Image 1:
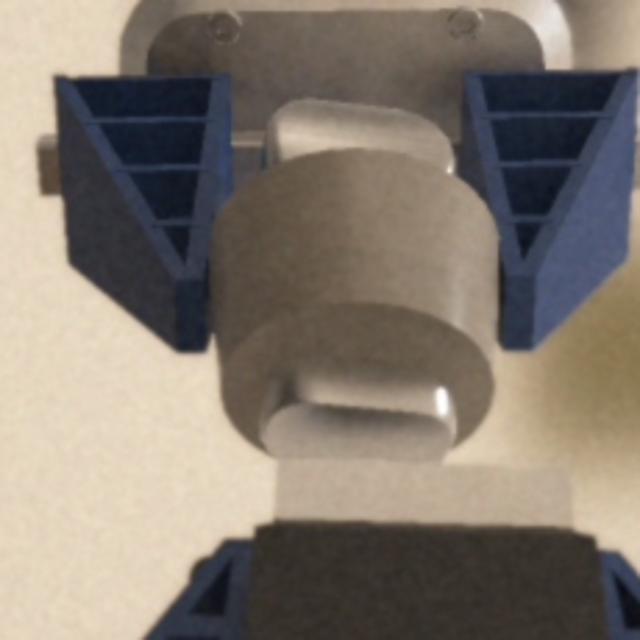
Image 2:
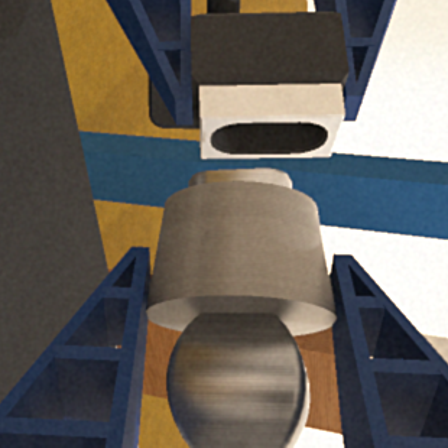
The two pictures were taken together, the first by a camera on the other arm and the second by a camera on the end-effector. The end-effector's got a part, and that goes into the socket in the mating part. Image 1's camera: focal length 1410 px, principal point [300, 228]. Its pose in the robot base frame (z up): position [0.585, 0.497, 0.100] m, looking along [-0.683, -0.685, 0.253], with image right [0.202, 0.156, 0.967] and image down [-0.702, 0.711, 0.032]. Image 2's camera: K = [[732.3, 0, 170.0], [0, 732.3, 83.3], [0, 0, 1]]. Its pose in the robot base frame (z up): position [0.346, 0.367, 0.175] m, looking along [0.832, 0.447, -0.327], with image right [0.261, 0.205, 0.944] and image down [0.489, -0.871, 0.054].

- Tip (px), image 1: [358, 440]
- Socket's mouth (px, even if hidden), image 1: [418, 517]
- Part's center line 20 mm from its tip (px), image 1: [353, 294]
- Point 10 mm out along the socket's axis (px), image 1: [417, 434]
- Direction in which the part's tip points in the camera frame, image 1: [0.00, 0.69, -0.72]
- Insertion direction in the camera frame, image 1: [-0.05, 0.69, -0.72]
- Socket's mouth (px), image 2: [268, 139]
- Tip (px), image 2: [239, 180]
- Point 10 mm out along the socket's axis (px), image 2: [272, 186]
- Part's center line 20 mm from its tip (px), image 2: [239, 285]
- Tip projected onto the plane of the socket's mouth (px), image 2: [238, 142]
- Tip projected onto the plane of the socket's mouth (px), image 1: [356, 507]

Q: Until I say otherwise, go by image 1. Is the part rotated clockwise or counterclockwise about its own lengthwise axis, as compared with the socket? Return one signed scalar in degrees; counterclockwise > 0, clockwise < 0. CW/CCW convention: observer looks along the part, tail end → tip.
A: +10

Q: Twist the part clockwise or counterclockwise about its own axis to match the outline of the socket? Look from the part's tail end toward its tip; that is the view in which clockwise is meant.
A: Clockwise

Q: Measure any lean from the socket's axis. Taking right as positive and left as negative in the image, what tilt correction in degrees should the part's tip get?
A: -3°

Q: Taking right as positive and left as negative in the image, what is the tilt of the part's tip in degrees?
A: 3°

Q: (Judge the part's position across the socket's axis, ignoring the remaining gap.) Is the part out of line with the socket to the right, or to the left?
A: left

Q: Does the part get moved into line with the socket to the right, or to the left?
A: right

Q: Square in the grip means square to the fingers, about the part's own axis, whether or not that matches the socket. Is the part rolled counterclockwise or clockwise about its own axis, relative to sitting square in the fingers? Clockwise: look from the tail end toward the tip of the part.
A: Counterclockwise

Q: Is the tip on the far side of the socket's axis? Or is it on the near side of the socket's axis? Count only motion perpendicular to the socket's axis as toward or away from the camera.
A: Near side

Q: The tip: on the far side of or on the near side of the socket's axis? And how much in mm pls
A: 1 mm to the near side

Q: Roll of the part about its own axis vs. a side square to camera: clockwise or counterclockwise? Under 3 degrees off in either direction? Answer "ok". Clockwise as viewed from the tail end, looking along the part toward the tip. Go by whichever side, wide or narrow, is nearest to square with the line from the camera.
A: Counterclockwise

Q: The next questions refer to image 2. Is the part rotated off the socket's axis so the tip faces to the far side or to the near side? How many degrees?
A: 0 degrees

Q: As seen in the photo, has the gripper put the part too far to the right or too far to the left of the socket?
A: It has put it too far to the left.

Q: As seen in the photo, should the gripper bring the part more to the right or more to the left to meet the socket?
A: It should bring it more to the right.
